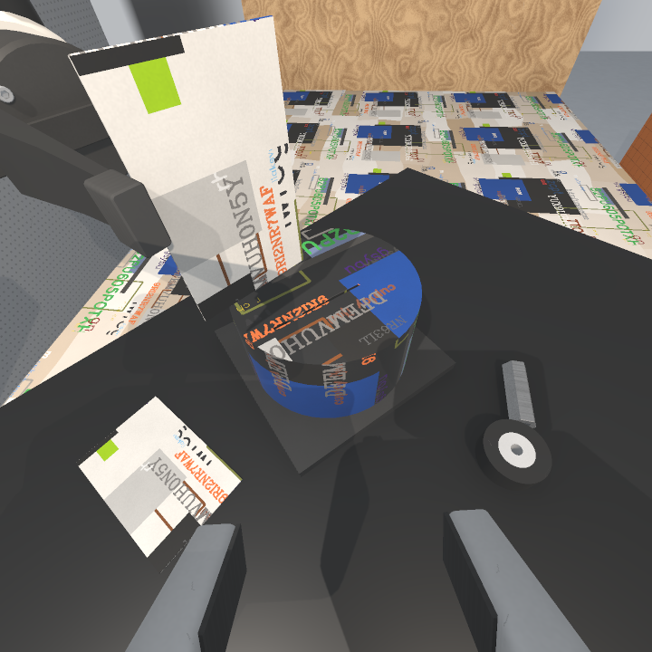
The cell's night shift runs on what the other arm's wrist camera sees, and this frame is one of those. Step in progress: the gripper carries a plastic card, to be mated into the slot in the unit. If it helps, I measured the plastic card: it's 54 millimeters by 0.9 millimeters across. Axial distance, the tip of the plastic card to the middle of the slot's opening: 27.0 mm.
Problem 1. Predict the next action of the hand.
Roll the plastic card 10° clockwise, as seen from its top. Move the plastic card 27 mm right and 8 mm away from the camera. Then slide it straight in.

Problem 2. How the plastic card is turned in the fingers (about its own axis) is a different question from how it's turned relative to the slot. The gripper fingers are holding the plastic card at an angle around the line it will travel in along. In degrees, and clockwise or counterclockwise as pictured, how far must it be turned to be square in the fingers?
8 degrees, counterclockwise

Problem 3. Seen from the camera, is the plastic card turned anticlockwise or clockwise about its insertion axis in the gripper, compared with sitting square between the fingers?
Clockwise
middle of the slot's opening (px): [318, 305]
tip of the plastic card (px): [258, 288]
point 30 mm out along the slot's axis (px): [314, 261]
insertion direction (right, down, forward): [0.03, 0.63, 0.78]
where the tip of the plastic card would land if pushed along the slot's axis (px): [269, 326]
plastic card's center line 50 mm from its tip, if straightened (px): [226, 178]
